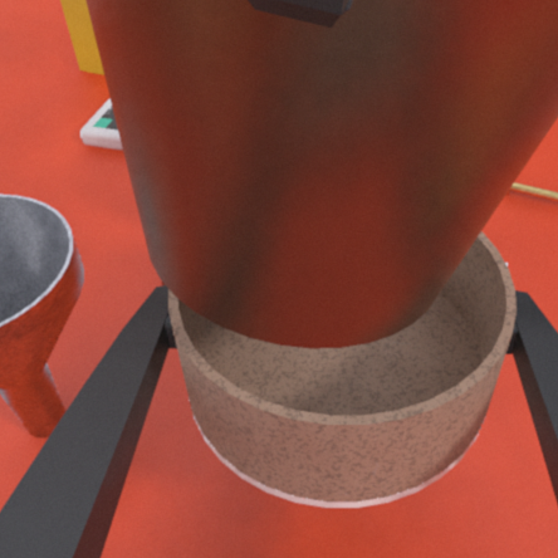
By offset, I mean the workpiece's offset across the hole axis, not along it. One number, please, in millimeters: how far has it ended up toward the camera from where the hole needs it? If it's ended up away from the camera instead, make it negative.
+7.1 mm
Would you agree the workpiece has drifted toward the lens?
Yes
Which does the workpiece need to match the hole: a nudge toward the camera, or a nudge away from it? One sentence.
It needs a nudge away from the camera.
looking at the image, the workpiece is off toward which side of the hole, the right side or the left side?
the left side
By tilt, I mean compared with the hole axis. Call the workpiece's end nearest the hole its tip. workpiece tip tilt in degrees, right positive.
-9
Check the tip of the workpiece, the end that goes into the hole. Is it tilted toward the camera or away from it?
Toward the camera
